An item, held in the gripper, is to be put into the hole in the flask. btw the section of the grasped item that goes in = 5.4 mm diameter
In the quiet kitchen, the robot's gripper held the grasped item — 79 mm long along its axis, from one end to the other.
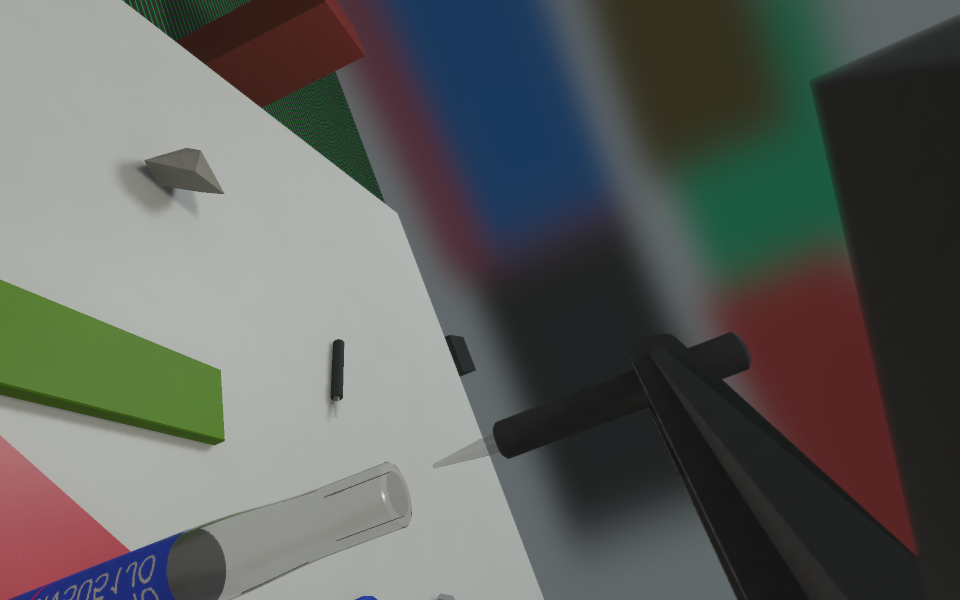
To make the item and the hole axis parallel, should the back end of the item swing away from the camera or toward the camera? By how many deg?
0°
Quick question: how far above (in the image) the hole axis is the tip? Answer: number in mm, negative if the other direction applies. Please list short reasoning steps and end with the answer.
Tip at (433, 466), hole at (397, 493)
Gap along the axis ≈ 9.1 mm
Pushed straight in, it lands at (401, 478)
Its miss has a component of 12.6 px up in the image
Scale that way ≈ 4.18 px/mm
Offset = 12.6 / 4.18 = 3.0 mm
So: 3.0
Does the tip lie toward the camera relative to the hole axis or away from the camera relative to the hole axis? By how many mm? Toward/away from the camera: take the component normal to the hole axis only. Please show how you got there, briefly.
Tip at (433, 466), hole at (397, 493)
Gap along the axis ≈ 9.1 mm
Pushed straight in, it lands at (401, 478)
Its miss has a component of 7.8 px away from the camera
Scale that way ≈ 1.58 px/mm
Offset = 7.8 / 1.58 = 4.9 mm
So: away, 4.9 mm
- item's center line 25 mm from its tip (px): (526, 431)
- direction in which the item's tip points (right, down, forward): [-0.91, 0.38, 0.13]
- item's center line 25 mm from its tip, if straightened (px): (525, 431)
